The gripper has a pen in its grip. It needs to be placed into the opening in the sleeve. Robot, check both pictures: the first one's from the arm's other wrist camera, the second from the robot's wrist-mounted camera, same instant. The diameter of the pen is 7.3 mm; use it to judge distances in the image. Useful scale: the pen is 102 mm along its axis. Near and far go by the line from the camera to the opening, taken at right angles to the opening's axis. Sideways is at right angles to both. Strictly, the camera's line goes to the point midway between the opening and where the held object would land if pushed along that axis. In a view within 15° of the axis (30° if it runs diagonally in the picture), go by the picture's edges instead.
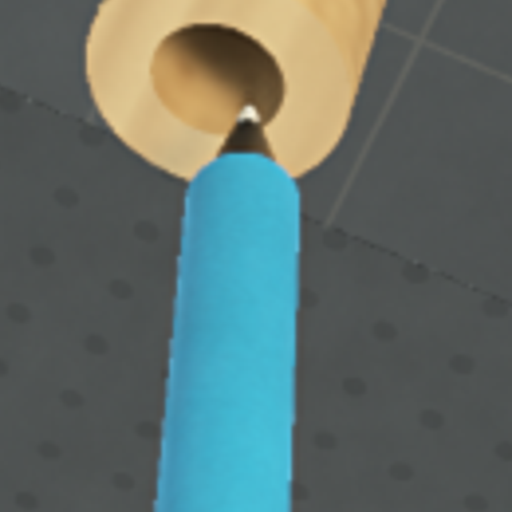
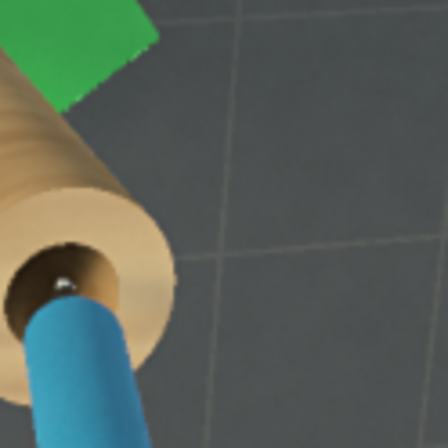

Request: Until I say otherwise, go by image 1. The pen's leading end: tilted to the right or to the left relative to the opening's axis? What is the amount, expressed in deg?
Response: left, 7 degrees

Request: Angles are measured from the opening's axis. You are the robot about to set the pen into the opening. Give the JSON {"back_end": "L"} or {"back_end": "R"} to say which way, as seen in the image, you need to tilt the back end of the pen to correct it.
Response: {"back_end": "L"}

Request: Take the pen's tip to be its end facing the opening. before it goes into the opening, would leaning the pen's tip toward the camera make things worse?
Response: no

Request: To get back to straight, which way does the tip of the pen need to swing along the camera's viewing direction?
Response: Toward the camera

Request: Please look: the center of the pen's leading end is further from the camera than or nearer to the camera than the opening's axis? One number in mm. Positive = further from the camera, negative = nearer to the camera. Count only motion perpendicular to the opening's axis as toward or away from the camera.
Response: -0.8

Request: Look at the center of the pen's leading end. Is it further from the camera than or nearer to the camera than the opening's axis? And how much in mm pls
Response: nearer, 0.8 mm
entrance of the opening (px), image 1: (217, 80)
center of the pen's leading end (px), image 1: (248, 110)
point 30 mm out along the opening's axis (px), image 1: (111, 371)
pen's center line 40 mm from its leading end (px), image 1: (228, 417)
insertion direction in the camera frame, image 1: [0.20, -0.71, 0.68]
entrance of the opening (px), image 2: (62, 299)
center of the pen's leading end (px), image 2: (63, 284)
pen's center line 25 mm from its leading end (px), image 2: (85, 401)
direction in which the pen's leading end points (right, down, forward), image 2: [-0.13, -0.40, 0.91]
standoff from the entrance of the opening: 2.9 mm
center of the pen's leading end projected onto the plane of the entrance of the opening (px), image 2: (51, 268)
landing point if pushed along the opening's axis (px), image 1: (257, 85)

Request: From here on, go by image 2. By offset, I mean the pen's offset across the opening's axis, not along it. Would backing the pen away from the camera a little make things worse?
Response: No

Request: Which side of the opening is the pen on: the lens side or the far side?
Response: the lens side
